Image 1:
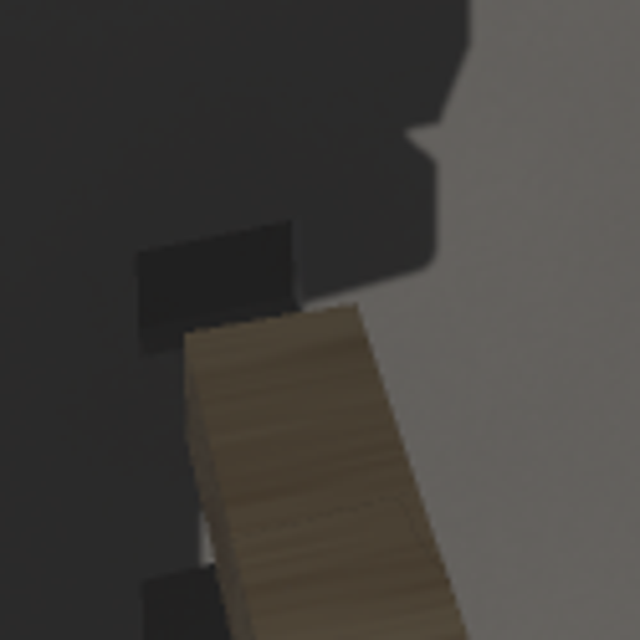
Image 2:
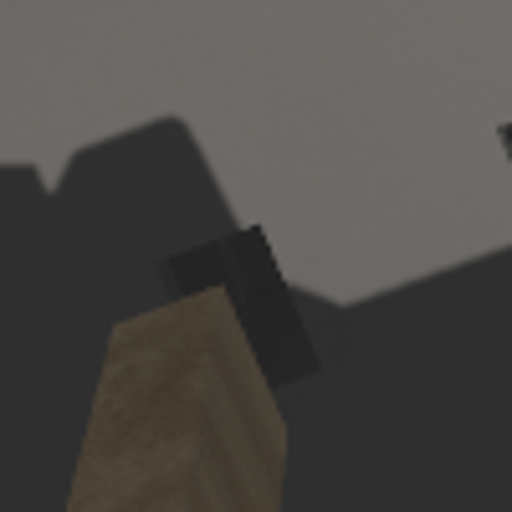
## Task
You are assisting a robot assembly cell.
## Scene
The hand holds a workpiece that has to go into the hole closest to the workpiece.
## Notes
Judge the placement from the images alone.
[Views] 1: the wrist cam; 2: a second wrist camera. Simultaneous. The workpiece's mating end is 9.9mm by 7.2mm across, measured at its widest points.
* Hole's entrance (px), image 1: x=221, y=287
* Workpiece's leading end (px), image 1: x=270, y=366
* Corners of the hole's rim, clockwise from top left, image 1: x=136, y=252, x=302, y=218, x=304, y=321, x=140, y=357
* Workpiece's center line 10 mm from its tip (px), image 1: x=305, y=489
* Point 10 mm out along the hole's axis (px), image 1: x=261, y=393
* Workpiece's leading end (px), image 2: x=201, y=376
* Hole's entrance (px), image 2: x=238, y=316
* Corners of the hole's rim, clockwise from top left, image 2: x=154, y=262, x=260, y=223, x=323, y=371, x=216, y=409
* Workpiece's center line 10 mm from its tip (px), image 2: x=184, y=467
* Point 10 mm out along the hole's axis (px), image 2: x=217, y=391
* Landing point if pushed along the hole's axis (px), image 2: x=221, y=309
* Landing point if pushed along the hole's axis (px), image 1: x=234, y=272

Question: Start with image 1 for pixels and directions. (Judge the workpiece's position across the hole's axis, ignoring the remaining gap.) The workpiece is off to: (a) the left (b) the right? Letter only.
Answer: b

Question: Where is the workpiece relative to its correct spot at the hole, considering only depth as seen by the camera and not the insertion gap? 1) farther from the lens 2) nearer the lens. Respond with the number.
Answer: 2

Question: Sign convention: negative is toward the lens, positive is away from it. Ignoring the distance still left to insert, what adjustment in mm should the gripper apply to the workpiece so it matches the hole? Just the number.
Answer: 1

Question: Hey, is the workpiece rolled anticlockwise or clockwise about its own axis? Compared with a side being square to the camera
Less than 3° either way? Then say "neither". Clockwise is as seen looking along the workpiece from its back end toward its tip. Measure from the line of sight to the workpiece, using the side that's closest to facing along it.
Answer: Clockwise
